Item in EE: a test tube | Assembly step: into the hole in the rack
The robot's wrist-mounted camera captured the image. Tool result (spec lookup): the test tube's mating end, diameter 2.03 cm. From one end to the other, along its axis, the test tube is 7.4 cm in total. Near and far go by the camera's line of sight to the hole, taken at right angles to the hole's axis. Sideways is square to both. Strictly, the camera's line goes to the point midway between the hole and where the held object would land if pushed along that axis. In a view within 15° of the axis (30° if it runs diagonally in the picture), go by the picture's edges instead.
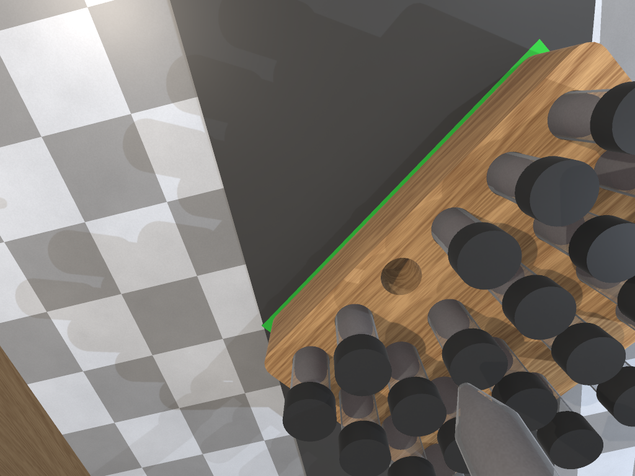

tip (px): (465, 388)
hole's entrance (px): (401, 276)
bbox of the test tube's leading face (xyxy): [458, 382, 472, 394]
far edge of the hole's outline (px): (409, 292)
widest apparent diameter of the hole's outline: 42 px
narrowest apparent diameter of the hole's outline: 37 px
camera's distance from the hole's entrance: 19.6 cm
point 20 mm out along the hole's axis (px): (410, 295)
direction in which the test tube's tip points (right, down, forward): [-0.01, -0.32, 0.95]
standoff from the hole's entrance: 67.9 mm
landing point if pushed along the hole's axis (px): (416, 295)
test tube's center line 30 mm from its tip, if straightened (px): (506, 467)
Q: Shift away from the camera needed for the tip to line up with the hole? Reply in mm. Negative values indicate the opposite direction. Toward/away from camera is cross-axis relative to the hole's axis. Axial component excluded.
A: -13.3
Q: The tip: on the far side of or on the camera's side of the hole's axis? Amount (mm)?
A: far side, 13.3 mm
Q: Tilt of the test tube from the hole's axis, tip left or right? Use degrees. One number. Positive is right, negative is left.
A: -1
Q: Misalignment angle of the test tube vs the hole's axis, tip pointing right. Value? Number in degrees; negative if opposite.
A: -1
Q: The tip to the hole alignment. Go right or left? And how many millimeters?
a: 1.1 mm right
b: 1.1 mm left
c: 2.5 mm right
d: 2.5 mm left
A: d
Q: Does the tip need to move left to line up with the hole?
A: yes
